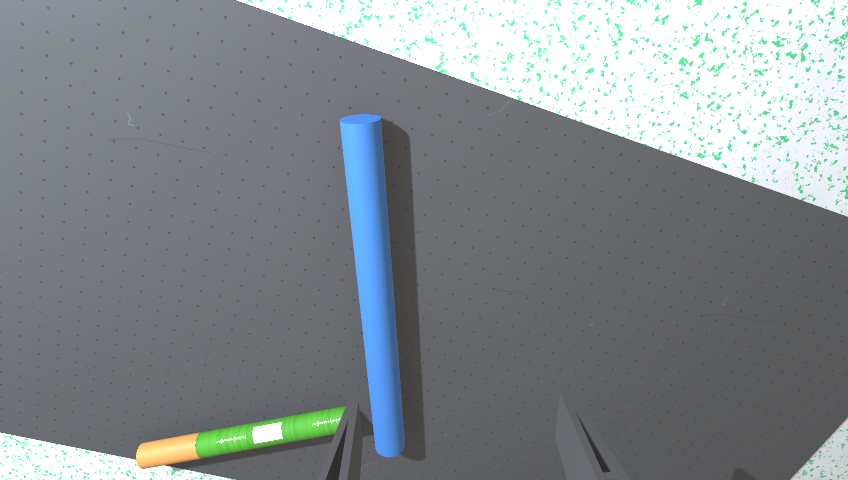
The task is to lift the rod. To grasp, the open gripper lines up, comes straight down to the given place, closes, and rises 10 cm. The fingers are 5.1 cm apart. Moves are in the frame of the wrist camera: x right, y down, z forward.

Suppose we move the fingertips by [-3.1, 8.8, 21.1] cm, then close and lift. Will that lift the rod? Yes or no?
Yes

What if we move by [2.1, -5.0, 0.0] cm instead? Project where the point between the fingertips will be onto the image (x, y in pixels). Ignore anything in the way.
[541, 223]

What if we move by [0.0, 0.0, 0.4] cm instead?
[458, 413]
